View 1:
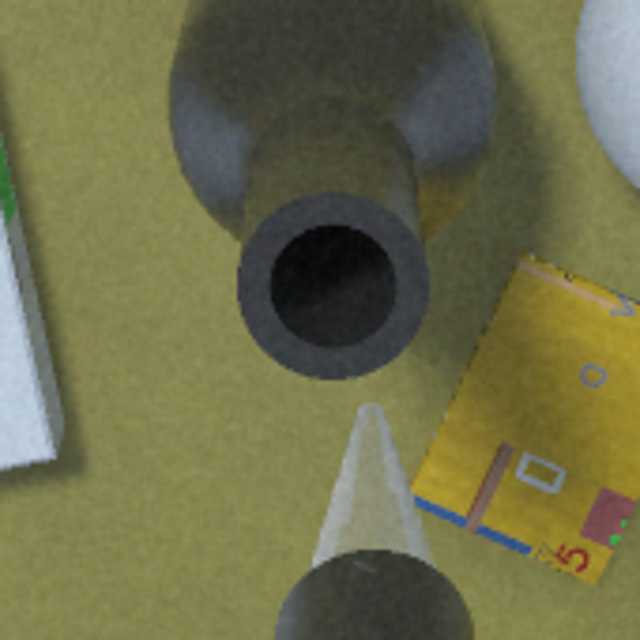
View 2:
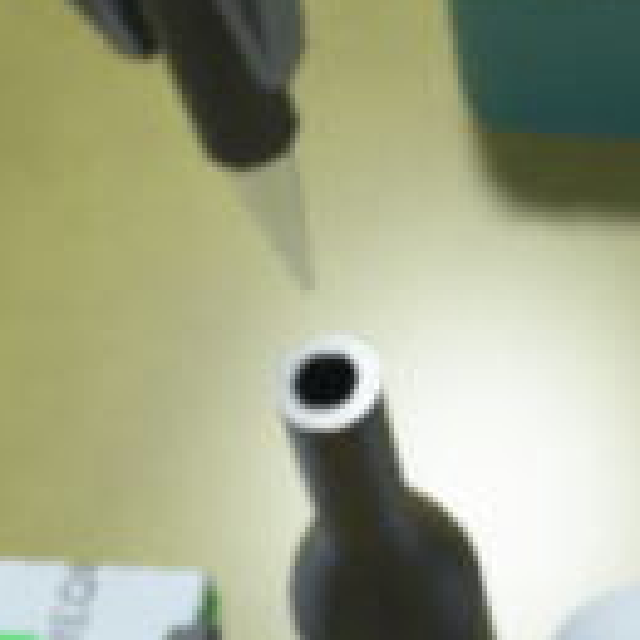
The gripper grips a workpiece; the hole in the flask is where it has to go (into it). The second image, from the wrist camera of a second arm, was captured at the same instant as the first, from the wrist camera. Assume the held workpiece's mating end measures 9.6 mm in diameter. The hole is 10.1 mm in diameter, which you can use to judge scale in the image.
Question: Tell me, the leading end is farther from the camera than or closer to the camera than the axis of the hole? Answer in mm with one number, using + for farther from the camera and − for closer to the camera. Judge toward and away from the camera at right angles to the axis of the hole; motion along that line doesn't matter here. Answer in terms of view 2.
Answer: -2.8

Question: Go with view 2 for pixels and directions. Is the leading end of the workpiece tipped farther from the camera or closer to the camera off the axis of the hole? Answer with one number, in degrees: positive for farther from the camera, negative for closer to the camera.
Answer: +3

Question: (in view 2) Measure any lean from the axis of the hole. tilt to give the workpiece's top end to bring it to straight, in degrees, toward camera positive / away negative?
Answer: -3°

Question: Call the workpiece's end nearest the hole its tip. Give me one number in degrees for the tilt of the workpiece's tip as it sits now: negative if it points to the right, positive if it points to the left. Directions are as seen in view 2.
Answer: -2°

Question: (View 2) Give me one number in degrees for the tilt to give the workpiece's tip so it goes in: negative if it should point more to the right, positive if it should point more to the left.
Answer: +2°

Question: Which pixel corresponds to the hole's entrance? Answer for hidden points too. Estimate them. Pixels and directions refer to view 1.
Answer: [333, 286]

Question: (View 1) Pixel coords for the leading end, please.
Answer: [371, 415]

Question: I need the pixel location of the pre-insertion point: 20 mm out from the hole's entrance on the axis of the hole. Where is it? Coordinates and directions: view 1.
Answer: [333, 361]

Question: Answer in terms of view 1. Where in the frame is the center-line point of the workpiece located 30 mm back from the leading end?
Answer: [373, 601]

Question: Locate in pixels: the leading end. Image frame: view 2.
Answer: [308, 286]

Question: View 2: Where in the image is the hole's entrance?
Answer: [326, 381]

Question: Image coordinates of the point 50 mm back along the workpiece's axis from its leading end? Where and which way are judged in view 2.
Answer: [220, 53]

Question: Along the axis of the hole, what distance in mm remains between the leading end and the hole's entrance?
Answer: 27.5 mm

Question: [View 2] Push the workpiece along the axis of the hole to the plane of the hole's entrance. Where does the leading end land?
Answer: [339, 394]

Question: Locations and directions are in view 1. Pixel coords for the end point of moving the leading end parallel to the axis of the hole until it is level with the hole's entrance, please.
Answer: [366, 306]
